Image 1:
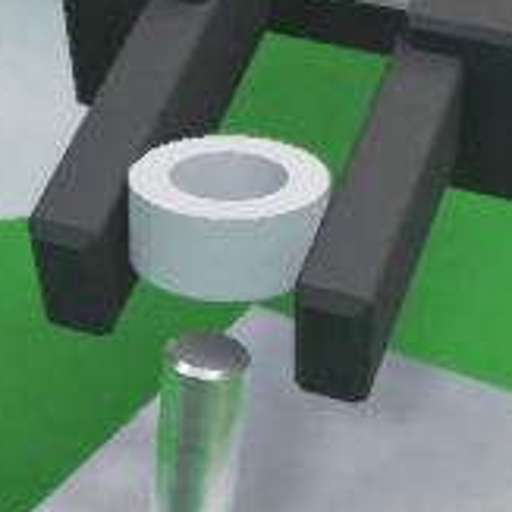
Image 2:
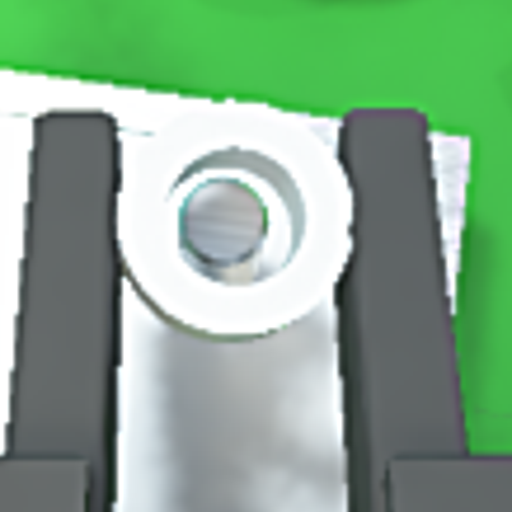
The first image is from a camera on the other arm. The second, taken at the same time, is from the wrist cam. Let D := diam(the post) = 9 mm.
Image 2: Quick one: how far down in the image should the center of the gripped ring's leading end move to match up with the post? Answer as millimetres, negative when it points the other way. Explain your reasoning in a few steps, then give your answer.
Lower end at [225, 233], post at [223, 220]
Gap along the axis ≈ 9.6 mm
Pushed straight on, it lands at [223, 249]
Its miss has a component of 29.2 px down in the image
Scale that way ≈ 10.14 px/mm
Offset = 29.2 / 10.14 = 2.9 mm
=> -2.9
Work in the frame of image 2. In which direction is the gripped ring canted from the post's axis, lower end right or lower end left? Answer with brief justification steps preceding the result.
Lower end at [225, 233]
10 mm back along its center line: [237, 213]
If it were straight, that would be at [227, 213]
The difference has a component of 9.7 px right
At about 11.99 px/mm, that's 9.7 / 11.99 = 0.8 mm
Its tail end leans asin(0.8 / 10) = 5° that way, so its lower end points left
=> left
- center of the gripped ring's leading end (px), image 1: [226, 257]
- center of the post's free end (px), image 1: [208, 350]
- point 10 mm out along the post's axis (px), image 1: [217, 265]
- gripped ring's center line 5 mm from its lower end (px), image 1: [227, 212]
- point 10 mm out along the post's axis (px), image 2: [225, 201]
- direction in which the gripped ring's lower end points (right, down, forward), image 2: [-0.08, 0.22, 0.97]
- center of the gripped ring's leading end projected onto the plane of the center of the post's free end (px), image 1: [217, 337]
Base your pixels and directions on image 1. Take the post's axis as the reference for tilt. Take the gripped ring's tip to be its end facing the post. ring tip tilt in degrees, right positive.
4
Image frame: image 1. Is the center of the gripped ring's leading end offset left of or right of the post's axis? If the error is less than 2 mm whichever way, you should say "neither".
neither
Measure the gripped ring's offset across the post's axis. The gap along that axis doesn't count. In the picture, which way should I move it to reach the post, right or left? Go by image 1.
left
